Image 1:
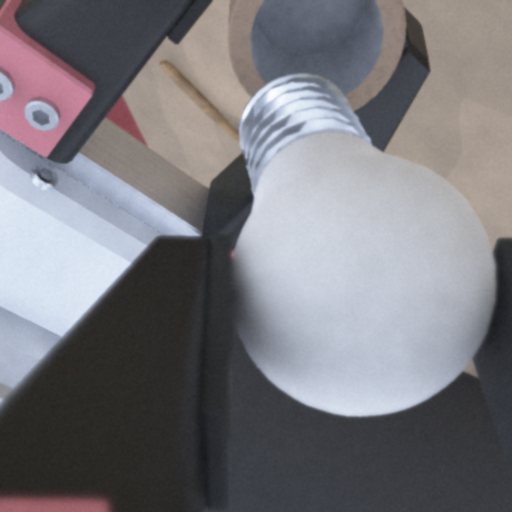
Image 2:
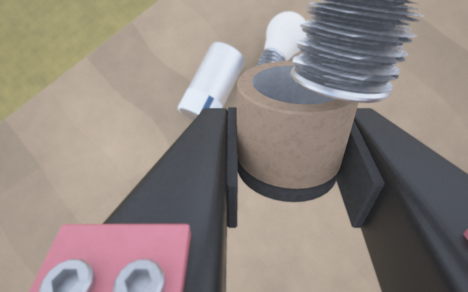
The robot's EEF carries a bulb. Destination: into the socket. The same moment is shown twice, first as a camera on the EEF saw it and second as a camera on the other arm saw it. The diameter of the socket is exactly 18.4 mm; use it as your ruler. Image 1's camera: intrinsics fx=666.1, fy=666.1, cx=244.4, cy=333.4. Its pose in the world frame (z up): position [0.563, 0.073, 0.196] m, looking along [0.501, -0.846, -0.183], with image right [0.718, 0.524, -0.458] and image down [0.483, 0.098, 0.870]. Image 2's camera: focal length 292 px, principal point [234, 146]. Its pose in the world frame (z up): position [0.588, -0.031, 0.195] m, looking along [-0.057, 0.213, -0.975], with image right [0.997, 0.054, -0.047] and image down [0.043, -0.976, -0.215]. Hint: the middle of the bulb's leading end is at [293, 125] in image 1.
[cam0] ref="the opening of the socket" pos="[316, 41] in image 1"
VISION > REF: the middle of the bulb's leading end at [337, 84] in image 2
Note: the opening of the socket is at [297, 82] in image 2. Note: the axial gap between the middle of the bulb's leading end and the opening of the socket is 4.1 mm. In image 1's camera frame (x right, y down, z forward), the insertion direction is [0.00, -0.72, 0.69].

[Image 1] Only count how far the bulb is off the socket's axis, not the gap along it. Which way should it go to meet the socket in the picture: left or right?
Right
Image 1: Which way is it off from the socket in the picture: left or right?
Left
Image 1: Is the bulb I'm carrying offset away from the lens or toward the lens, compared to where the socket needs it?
It's offset away from the lens.
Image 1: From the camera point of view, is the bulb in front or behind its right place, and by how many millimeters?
Behind, 9.7 mm
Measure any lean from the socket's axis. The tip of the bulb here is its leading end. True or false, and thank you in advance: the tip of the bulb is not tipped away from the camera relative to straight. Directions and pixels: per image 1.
True
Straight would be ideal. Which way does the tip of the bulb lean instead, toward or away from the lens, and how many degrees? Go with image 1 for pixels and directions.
Toward the lens, 2°
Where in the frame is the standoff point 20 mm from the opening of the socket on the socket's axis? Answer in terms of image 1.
[328, 112]
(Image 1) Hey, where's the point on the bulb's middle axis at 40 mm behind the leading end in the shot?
[370, 316]
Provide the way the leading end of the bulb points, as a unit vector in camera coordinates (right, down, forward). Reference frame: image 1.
[-0.15, -0.72, 0.68]
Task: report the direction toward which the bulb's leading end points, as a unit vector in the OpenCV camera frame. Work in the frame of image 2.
[-0.12, 0.85, 0.51]
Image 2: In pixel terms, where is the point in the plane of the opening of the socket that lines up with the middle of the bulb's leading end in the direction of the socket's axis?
[332, 105]
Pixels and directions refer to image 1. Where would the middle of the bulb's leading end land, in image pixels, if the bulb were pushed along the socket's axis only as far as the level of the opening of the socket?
[292, 111]
